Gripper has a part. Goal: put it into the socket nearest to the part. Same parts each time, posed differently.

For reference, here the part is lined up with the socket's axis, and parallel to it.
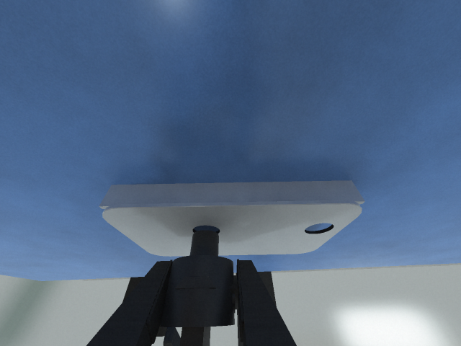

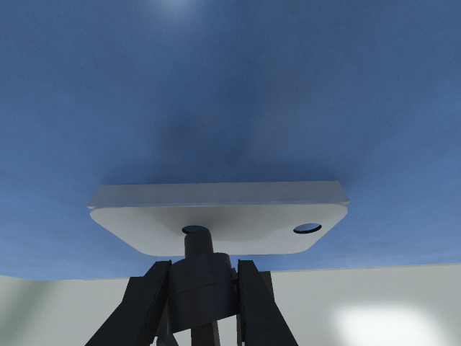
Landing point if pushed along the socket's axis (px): [198, 230]

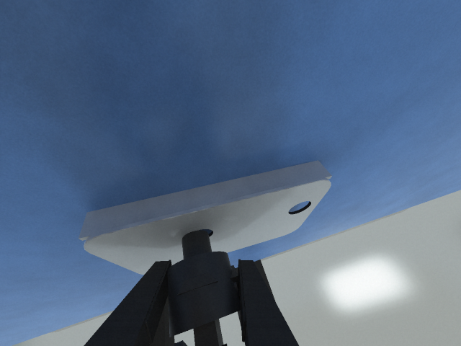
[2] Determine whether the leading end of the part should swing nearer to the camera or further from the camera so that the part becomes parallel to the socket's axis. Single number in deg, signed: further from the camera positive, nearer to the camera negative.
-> 0.3
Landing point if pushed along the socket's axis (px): [195, 235]

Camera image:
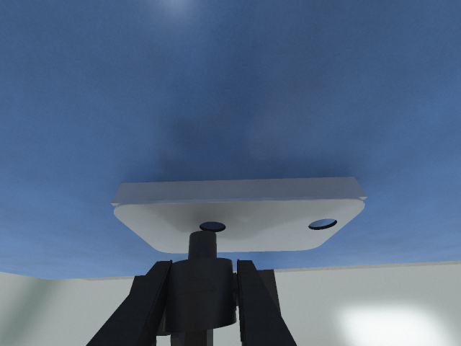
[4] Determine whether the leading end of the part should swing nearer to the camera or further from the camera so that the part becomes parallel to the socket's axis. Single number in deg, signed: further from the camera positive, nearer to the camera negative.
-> 3.8
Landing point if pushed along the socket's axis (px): [204, 225]

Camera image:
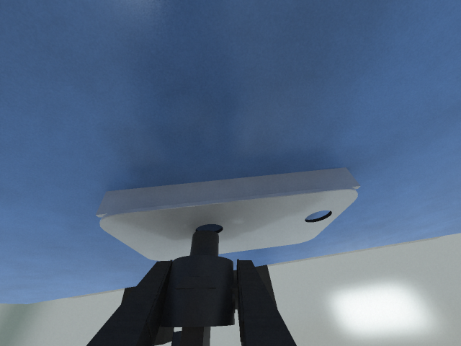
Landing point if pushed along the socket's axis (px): [205, 231]

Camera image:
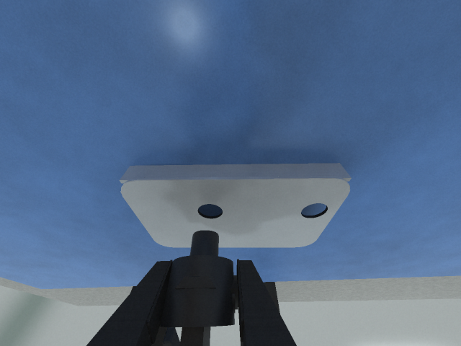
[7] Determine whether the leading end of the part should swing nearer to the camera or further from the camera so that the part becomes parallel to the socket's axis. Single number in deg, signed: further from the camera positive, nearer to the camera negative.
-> 6.7
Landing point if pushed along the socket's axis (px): [208, 212]

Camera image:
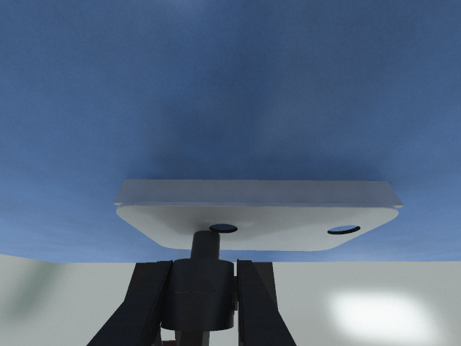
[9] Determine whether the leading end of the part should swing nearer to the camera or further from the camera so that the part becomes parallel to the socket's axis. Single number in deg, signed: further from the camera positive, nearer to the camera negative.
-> 0.0
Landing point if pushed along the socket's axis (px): [207, 230]
